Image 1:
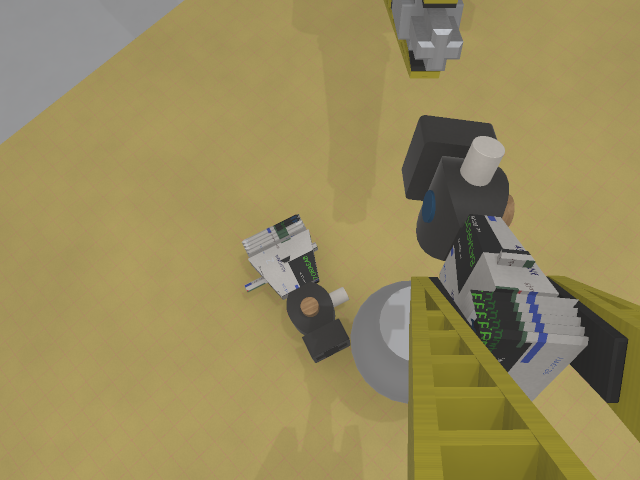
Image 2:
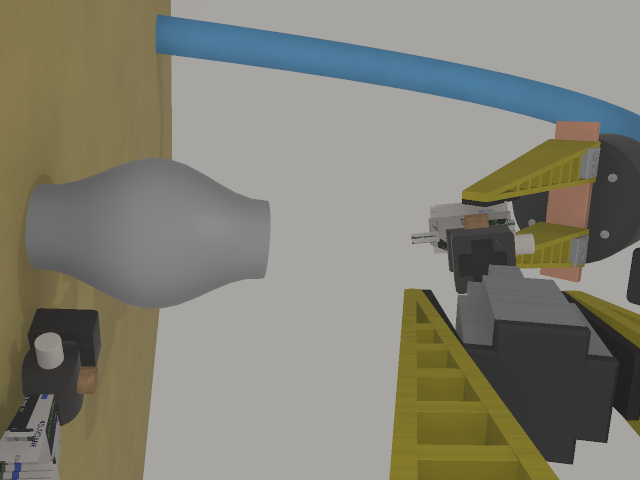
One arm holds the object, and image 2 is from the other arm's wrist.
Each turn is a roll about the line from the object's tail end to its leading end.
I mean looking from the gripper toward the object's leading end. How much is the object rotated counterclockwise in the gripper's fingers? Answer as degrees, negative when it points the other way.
-8
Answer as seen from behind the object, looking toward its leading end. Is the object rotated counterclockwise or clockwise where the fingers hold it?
Clockwise
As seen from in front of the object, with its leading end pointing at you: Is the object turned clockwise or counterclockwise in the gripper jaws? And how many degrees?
8 degrees counterclockwise
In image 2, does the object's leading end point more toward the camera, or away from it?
Toward
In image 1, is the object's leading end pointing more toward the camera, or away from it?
Away
